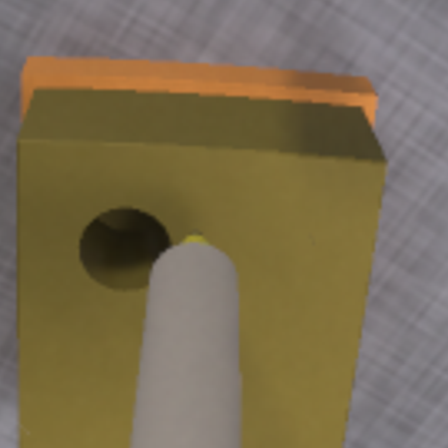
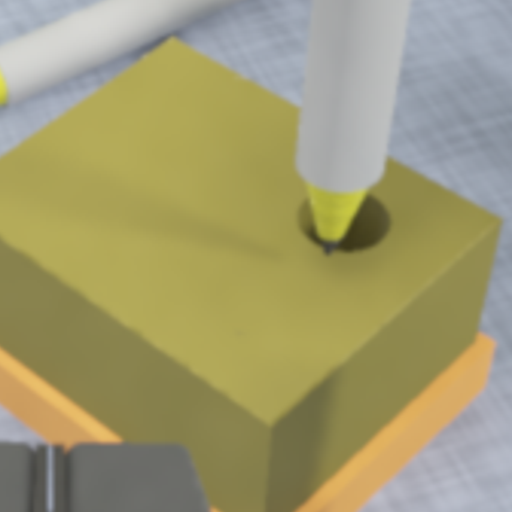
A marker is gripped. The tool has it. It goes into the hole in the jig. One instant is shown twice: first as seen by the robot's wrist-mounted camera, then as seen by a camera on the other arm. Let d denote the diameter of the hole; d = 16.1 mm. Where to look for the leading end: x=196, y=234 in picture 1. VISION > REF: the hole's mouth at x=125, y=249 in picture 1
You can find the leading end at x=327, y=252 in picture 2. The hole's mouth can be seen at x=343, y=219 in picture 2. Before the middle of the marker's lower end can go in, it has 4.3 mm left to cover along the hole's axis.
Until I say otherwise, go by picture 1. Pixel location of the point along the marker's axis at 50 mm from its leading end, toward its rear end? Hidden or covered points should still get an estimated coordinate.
x=189, y=377
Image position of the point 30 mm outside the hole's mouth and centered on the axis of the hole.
x=119, y=326
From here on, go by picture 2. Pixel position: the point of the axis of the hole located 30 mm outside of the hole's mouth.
x=359, y=83
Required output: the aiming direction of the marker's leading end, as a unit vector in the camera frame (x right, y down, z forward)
[0.03, 0.71, 0.70]
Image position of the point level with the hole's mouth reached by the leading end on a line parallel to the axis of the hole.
x=325, y=270
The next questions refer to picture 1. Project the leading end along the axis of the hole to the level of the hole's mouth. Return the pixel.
x=195, y=225
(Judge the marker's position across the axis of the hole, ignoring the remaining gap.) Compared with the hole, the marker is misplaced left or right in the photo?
Right
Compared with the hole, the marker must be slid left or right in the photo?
Left
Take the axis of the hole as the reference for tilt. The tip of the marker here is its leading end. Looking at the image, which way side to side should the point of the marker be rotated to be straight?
Left
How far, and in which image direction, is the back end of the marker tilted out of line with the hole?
2° to the left
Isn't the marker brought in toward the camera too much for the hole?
Yes
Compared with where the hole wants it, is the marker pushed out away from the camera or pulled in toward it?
Pulled in
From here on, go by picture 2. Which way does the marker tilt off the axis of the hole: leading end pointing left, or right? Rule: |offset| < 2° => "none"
none
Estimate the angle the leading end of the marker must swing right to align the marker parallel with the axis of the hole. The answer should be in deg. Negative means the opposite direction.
1
